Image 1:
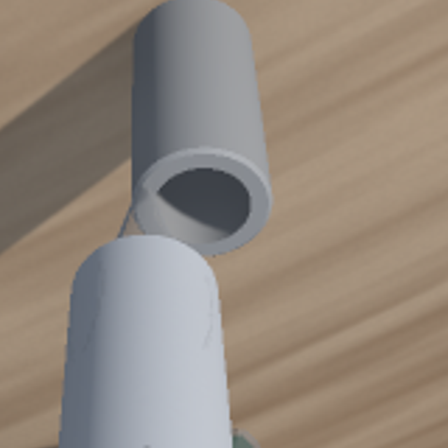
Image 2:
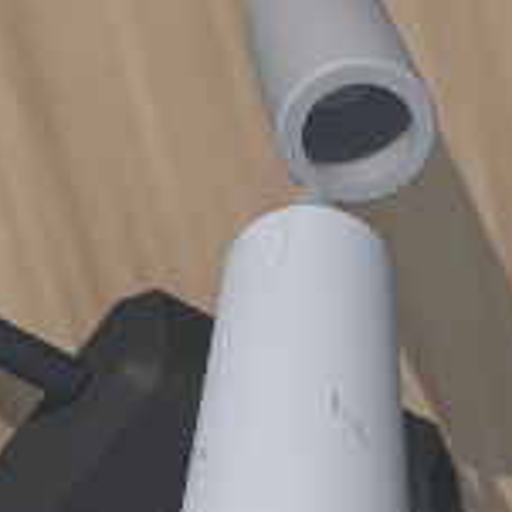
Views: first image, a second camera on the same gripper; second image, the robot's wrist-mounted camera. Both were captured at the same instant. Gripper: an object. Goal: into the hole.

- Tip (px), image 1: (144, 193)
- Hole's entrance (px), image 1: (202, 206)
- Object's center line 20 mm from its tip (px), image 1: (144, 322)
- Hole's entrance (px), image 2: (358, 134)
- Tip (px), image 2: (314, 187)
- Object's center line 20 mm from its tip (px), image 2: (308, 302)
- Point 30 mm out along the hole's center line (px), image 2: (437, 328)
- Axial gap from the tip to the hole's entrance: 0.3 mm
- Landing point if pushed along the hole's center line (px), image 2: (313, 186)
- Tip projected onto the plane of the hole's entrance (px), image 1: (144, 191)
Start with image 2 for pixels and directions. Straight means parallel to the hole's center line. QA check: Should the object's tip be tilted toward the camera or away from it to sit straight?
The tip should be tilted 5° toward the camera.
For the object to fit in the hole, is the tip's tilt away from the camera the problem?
Yes
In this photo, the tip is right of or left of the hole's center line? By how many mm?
4.5 mm left
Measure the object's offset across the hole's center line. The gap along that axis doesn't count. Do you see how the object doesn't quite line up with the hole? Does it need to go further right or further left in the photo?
It needs to go further right.
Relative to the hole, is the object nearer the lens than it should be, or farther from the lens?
Farther
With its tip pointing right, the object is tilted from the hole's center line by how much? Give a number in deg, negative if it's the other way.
7
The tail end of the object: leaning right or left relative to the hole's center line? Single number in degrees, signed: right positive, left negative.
-7
